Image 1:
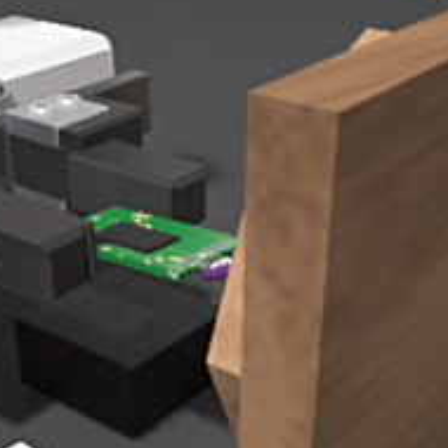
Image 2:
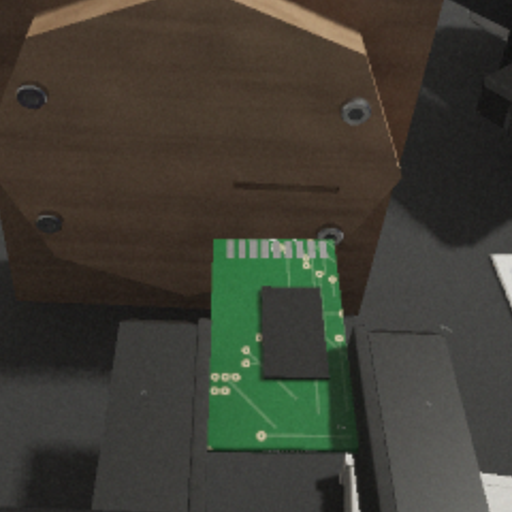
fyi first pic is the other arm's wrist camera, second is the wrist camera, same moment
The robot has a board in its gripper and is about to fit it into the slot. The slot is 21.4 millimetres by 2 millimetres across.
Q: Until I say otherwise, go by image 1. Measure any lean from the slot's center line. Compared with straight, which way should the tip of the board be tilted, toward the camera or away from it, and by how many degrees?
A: Away from the camera, 1.8°
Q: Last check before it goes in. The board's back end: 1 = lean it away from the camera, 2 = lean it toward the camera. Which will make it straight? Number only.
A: 2
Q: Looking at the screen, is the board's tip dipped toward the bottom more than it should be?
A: No
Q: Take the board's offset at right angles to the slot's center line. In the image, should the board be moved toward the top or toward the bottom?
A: Bottom
